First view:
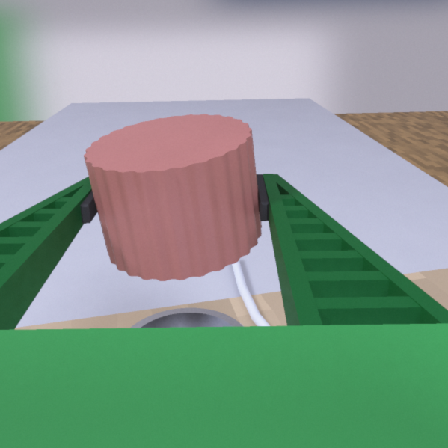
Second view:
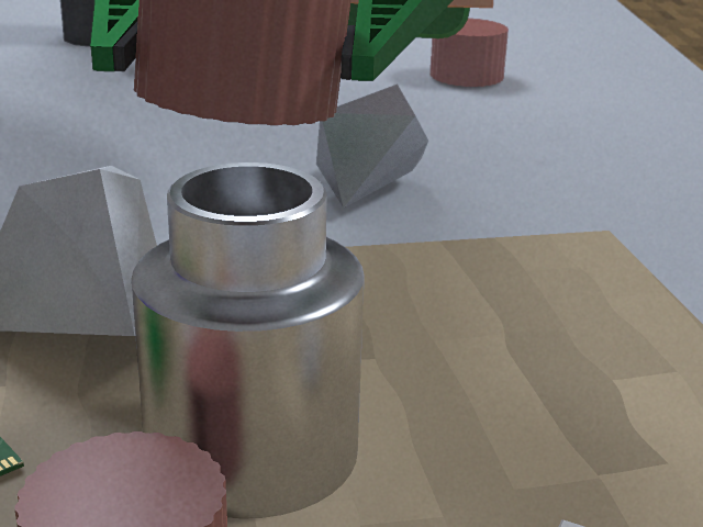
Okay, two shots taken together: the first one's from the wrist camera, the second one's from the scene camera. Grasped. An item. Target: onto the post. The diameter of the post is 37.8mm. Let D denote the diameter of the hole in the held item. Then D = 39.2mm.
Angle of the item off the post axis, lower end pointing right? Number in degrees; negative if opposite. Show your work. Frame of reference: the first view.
Lower end at (185, 235)
20 mm back along its center line: (174, 170)
If it were straight, that would be at (182, 167)
The difference has a component of 8.5 px left
At about 3.75 px/mm, that's 8.5 / 3.75 = 2.3 mm
Its tail end leans asin(2.3 / 20) = 7° that way, so its lower end points right
Answer: 7
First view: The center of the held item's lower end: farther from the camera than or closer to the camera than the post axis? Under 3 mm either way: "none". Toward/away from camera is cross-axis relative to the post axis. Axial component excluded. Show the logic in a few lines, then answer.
The first view: lower end at (185, 235), post at (184, 343)
The second view: lower end at (236, 99), post at (247, 189)
Let g be the gap along the axis, d the offset away from the first view's camera, and s the offset to the right in the first view
s ≈ 1.6 mm
In the first view it looks 28.9 mm out along the axis: 0.82 g + 0.58 d = 28.9
In the second view it looks 19.5 mm out along the axis: 0.92 g - 0.38 d + 0.01 s = 19.5
Solving: g = 26.4 mm, d = 12.6 mm
Answer: Farther
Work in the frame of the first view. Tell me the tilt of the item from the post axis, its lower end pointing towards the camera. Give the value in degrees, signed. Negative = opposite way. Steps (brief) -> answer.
Lower end at (185, 235)
20 mm back along its center line: (174, 170)
If it were straight, that would be at (182, 167)
The difference has a component of 1.9 px closer to the camera
At about 1.03 px/mm, that's 1.9 / 1.03 = 1.8 mm
Its tail end leans asin(1.8 / 20) = 5° that way, so its lower end points farther from the camera
Answer: -5
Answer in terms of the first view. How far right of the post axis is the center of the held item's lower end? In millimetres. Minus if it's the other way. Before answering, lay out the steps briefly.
Lower end at (185, 235), post at (184, 343)
Gap along the axis ≈ 26.4 mm
Pushed straight on, it lands at (188, 317)
Its miss has a component of 5.8 px right
Scale that way ≈ 3.53 px/mm
Offset = 5.8 / 3.53 = 1.6 mm
Answer: 1.6
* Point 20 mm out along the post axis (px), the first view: (181, 278)
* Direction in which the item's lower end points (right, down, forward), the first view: [0.11, 0.91, 0.40]
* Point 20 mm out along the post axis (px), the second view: (245, 109)
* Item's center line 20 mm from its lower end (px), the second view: (245, 4)
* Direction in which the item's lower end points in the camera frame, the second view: [-0.13, 0.93, 0.35]
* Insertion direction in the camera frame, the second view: [-0.03, 0.89, 0.45]
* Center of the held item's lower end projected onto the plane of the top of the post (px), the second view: (239, 211)
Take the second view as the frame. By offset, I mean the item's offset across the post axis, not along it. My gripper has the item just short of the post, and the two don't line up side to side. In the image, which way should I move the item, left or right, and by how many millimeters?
Right, 2.0 mm
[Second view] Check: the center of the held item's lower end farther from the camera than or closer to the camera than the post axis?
Closer
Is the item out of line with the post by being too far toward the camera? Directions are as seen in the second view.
Yes
